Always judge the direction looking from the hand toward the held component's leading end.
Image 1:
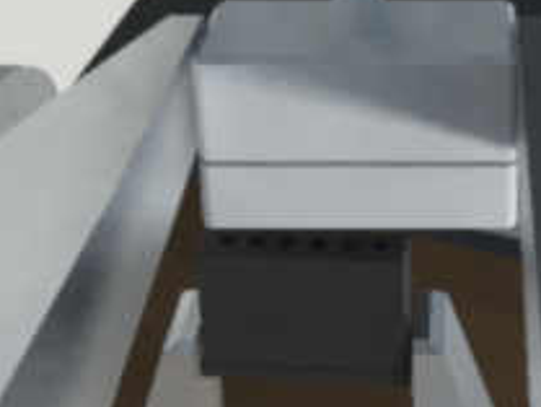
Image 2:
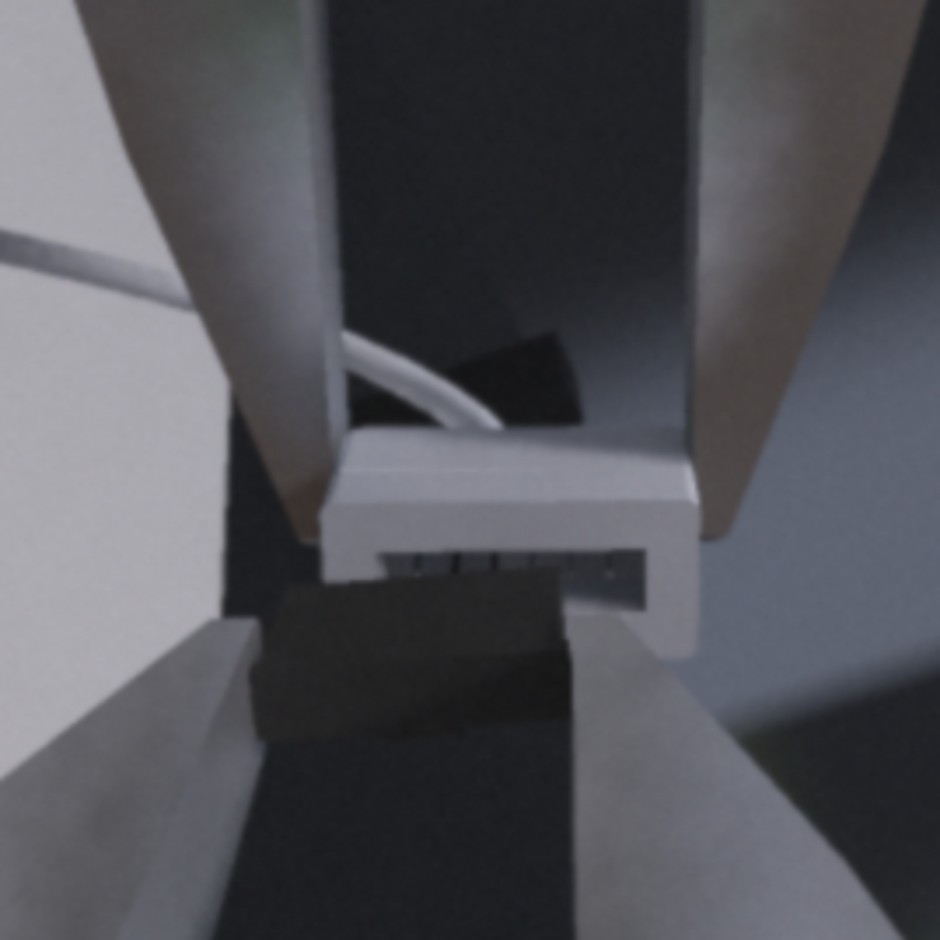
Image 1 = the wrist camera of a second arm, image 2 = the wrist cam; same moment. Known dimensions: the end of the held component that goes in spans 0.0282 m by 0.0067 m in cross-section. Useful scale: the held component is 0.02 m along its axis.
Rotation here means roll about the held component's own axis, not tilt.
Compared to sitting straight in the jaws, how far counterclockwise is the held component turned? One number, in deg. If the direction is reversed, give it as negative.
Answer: 4
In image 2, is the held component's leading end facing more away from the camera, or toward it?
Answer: away
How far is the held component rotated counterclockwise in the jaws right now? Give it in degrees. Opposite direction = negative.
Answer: 4
